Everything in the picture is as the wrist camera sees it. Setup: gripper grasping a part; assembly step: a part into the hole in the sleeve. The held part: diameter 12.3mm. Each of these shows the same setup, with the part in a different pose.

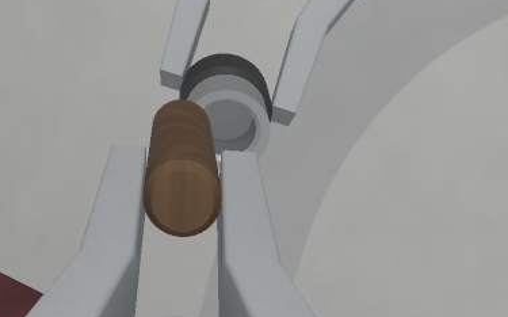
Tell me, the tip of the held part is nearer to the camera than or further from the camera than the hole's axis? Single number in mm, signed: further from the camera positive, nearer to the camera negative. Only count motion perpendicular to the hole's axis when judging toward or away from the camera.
-5
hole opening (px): [227, 130]
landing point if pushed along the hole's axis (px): [182, 111]
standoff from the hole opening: 9 mm

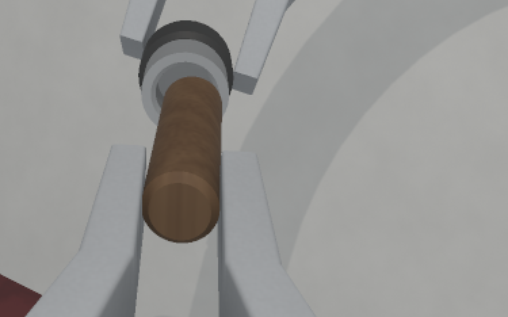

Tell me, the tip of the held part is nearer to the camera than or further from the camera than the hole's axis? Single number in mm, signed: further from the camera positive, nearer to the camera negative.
-1
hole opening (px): [184, 94]
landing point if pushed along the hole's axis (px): [192, 92]
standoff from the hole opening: 6 mm

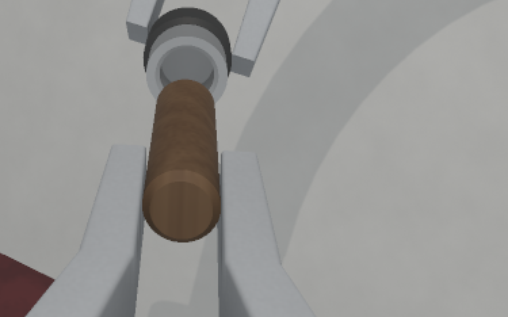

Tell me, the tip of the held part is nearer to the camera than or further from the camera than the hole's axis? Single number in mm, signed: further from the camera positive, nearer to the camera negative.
0
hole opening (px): [186, 75]
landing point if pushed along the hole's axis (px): [186, 75]
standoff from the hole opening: 19 mm

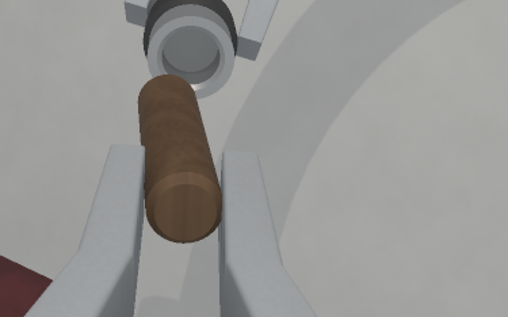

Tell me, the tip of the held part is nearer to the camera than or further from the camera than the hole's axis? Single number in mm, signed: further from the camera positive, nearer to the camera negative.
+6
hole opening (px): [190, 58]
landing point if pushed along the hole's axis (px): [167, 86]
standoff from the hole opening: 9 mm

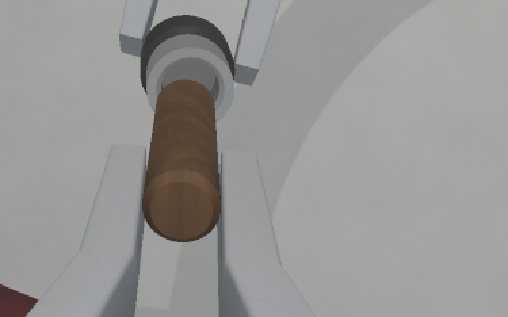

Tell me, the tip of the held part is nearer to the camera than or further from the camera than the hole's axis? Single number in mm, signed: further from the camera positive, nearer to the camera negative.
+1
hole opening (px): [190, 89]
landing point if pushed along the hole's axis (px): [184, 94]
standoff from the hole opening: 6 mm

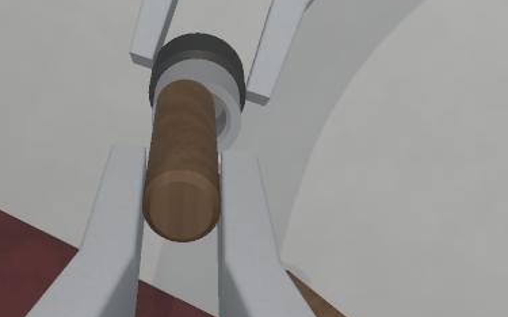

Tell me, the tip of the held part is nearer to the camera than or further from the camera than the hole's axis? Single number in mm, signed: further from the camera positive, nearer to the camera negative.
-4
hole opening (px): [196, 120]
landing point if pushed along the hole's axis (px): [185, 102]
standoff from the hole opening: 1 mm

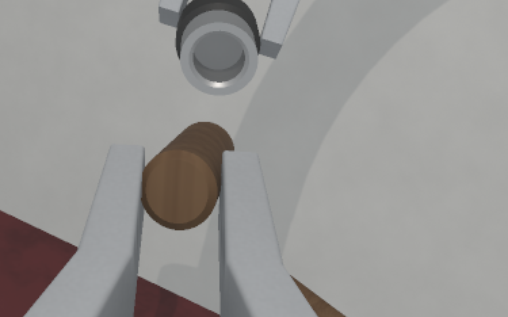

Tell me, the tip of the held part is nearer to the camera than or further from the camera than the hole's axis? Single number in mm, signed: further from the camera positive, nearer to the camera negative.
+9
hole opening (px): [218, 59]
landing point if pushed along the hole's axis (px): [204, 93]
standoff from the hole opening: 31 mm
